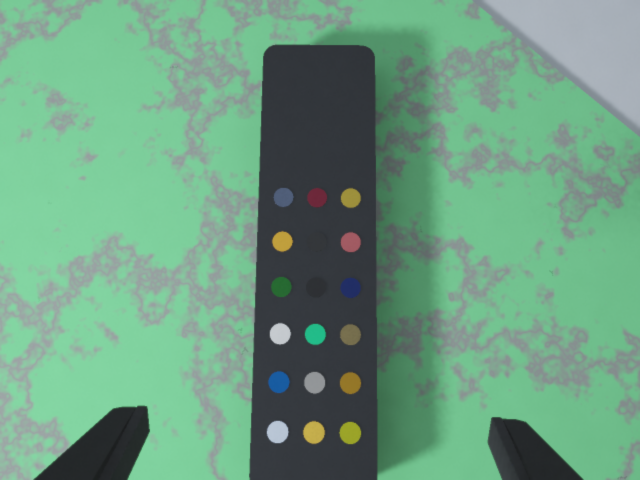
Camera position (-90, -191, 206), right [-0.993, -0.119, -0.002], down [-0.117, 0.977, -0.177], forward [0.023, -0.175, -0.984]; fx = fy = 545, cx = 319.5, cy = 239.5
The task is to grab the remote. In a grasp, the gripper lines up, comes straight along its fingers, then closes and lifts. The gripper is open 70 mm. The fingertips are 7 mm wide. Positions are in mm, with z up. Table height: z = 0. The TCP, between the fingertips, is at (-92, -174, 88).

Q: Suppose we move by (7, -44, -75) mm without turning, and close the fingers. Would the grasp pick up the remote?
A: Yes

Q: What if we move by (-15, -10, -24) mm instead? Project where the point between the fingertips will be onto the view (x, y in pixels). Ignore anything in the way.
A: (383, 373)

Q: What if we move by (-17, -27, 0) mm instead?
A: (412, 304)

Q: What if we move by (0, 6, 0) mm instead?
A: (314, 455)

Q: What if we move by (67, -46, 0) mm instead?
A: (44, 174)
